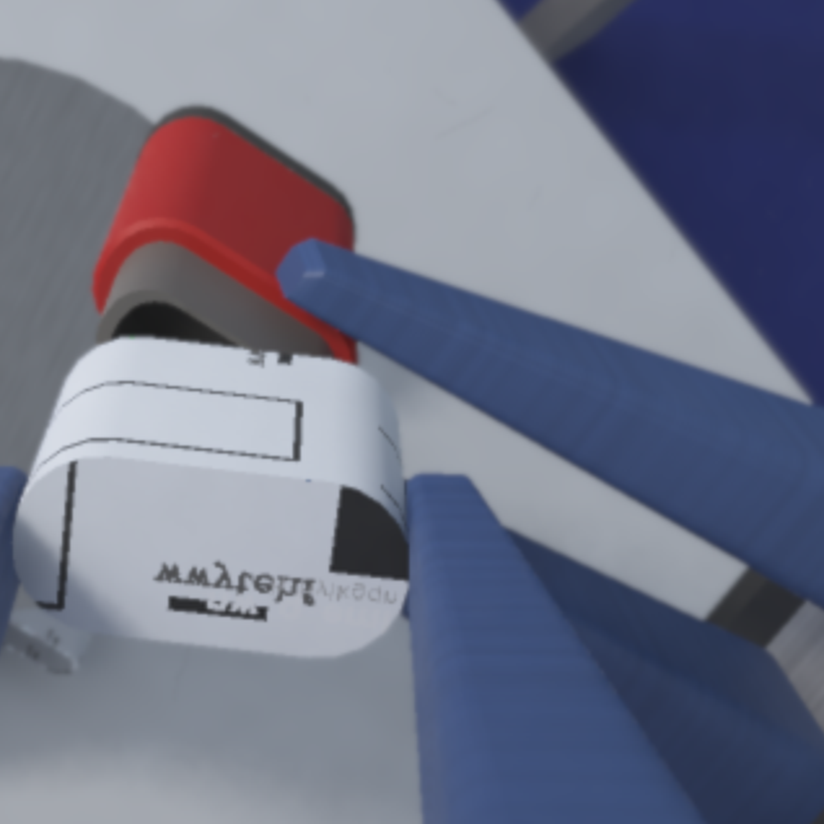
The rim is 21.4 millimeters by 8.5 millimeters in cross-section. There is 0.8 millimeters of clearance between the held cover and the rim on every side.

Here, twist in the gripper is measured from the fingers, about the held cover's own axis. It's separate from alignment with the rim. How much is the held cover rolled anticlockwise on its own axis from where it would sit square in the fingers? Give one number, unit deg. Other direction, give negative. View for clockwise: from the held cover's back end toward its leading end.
-6

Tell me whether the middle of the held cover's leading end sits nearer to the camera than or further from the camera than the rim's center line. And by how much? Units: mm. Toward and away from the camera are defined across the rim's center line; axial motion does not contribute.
1.6 mm nearer

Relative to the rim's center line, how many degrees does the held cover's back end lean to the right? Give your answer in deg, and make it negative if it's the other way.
0

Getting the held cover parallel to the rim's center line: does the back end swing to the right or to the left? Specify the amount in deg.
0 deg

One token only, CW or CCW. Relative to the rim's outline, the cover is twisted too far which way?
CCW

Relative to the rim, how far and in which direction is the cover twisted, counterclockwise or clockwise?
It's twisted 27° counterclockwise.

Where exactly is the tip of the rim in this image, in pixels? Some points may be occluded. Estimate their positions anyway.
[216, 383]

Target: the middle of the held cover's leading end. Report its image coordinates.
[229, 424]

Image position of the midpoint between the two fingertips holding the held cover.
[217, 511]

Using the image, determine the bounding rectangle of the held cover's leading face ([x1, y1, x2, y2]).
[61, 336, 398, 511]

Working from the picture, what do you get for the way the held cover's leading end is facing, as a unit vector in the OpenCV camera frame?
[0.01, -0.31, 0.95]

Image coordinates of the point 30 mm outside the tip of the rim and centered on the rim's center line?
[188, 551]

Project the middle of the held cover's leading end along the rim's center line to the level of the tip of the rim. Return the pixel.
[237, 368]
